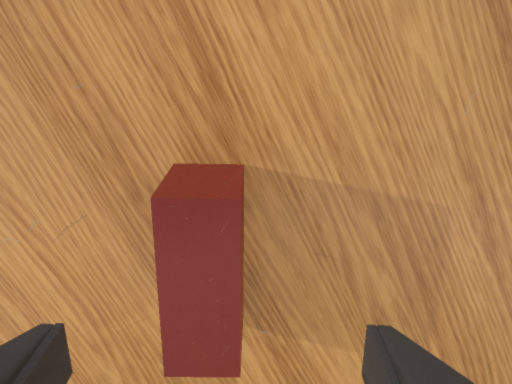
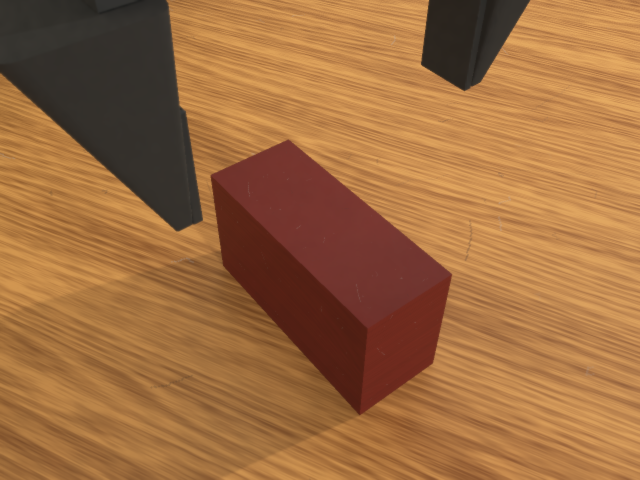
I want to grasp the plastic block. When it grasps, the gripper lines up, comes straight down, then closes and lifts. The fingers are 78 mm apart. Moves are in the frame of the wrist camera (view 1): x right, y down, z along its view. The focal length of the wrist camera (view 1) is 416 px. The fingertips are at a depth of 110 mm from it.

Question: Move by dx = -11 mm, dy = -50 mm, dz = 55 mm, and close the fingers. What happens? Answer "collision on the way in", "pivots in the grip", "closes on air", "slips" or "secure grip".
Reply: secure grip

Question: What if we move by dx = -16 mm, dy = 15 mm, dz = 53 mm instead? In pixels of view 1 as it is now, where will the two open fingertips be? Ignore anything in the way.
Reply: (88, 335) and (287, 336)

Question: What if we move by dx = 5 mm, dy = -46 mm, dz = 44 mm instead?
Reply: (136, 179) and (347, 180)
